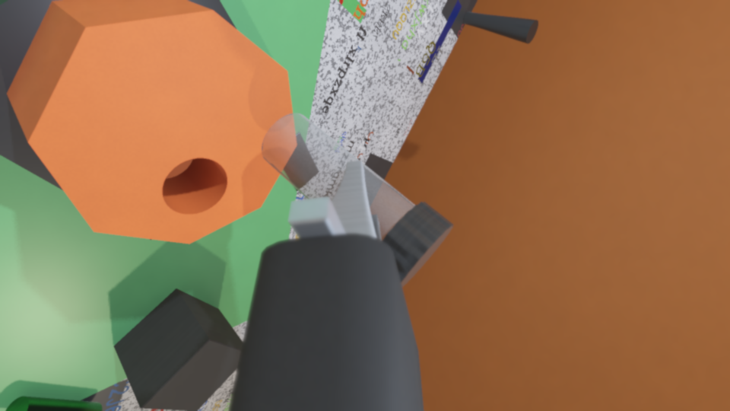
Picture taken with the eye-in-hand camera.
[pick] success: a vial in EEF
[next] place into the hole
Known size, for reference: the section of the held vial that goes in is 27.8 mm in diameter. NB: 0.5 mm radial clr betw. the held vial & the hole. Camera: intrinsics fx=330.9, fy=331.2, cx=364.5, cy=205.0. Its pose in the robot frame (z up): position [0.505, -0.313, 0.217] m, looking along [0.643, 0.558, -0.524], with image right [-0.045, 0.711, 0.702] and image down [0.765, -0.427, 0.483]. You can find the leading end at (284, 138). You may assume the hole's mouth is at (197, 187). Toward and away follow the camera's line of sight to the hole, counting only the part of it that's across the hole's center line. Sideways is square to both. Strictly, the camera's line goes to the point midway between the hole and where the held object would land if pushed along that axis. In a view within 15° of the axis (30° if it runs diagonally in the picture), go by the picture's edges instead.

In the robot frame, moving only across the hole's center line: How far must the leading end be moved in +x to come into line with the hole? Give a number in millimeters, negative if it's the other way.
16

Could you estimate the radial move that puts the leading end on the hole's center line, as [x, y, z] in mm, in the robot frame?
[16.3, -40.4, 0.0]

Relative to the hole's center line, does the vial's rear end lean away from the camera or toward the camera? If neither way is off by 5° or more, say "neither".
Away

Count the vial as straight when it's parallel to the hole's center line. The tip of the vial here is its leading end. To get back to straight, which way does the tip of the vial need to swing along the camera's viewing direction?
Away from the camera

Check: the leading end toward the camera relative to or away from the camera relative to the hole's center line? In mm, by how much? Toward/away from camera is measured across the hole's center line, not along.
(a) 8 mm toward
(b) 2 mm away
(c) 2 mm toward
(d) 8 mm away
d

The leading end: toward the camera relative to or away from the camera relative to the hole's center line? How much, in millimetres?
Away, 8 mm

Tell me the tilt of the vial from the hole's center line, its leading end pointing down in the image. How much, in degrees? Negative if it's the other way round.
-4

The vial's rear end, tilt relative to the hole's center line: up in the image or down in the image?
Down

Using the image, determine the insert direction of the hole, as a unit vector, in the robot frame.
[0.00, 0.00, -1.00]

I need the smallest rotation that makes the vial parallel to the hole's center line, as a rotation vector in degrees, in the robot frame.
[5, -14, 0]

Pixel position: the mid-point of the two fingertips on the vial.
(365, 194)

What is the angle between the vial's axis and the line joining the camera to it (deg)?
55°

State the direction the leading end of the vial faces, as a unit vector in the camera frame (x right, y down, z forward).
[-0.72, -0.62, 0.31]

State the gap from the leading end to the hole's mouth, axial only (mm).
13 mm

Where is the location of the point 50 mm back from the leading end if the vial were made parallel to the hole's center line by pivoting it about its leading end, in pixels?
(357, 186)

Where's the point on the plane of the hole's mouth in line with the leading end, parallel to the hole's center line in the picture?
(269, 128)

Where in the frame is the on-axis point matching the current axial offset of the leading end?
(210, 200)
